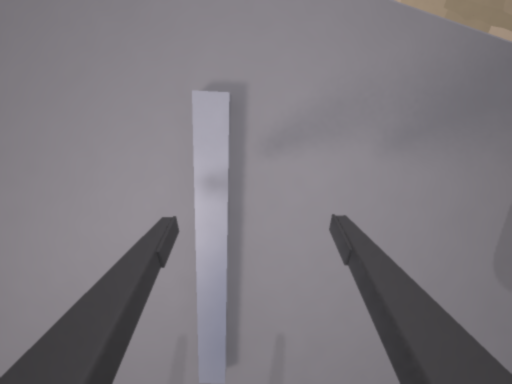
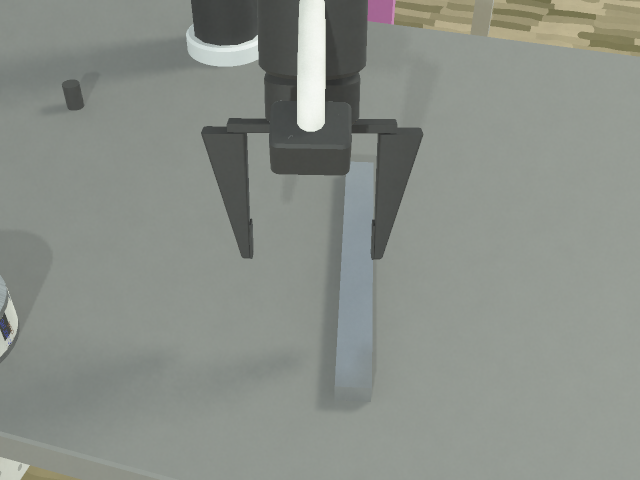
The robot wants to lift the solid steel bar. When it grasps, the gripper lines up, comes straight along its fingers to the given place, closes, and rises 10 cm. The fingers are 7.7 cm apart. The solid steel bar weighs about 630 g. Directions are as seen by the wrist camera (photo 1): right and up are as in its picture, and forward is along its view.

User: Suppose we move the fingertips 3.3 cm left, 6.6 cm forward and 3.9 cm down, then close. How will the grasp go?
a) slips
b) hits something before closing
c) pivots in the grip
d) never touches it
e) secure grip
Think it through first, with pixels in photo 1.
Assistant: Open fingertips: (163, 262) and (262, 261)
Their height above the table: 0.9 cm
Way in: clear.
The fingers overlap it by 0.6 cm from their tips.
Width at the pads: 2.3 cm
Once gripped, the pads press on it head-on.
Weight: about 630 g
Center of mass: (212, 258)
The pads can hold that.
Answer: e

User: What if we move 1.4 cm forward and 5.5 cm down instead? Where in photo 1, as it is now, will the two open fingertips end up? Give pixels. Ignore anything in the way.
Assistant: (186, 317) and (322, 315)

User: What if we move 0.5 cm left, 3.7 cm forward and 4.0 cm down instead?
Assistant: (188, 276) and (305, 274)

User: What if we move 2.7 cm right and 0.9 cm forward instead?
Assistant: (232, 221) and (373, 219)
